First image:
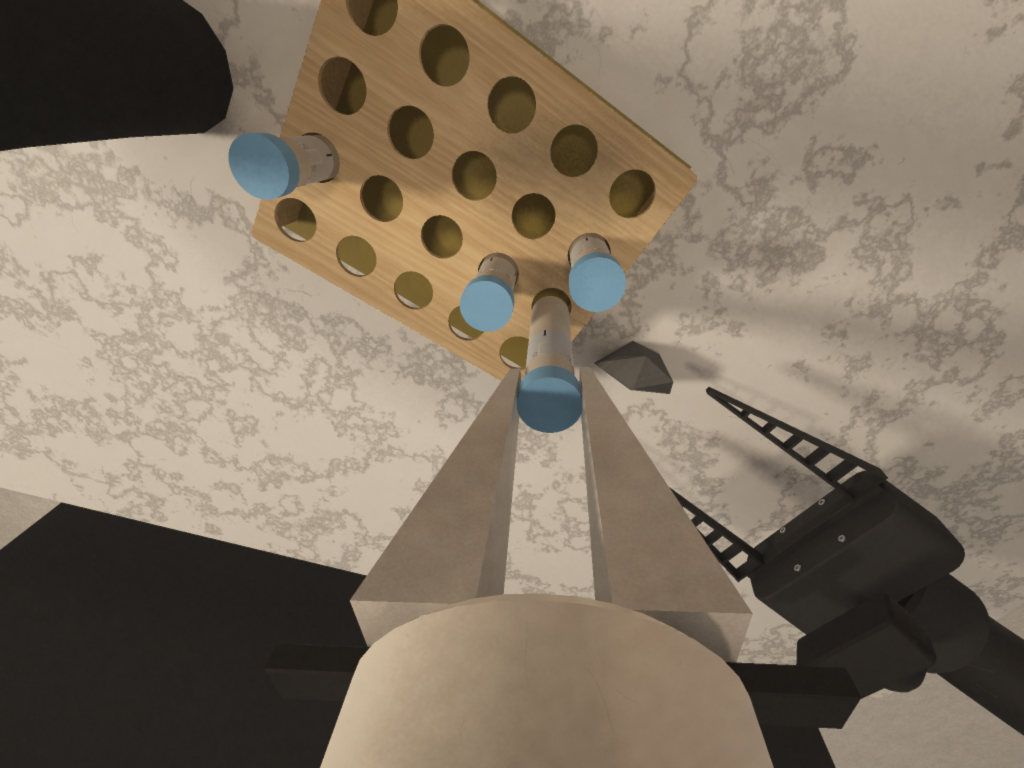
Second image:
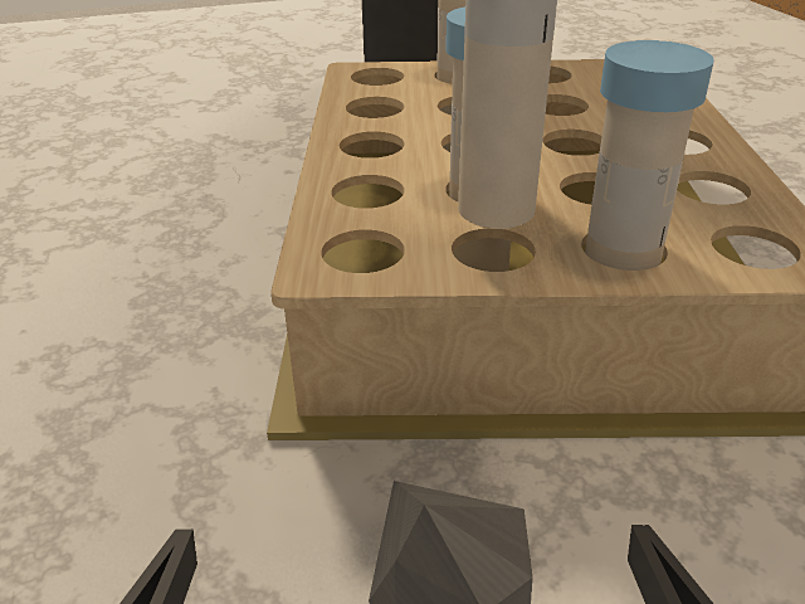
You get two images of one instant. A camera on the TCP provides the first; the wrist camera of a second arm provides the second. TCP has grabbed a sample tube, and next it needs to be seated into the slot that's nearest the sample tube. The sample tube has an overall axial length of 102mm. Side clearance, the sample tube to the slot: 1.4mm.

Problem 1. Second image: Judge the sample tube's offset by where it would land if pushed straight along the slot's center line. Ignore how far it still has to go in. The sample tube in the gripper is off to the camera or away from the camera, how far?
Away from the camera, 1 mm.
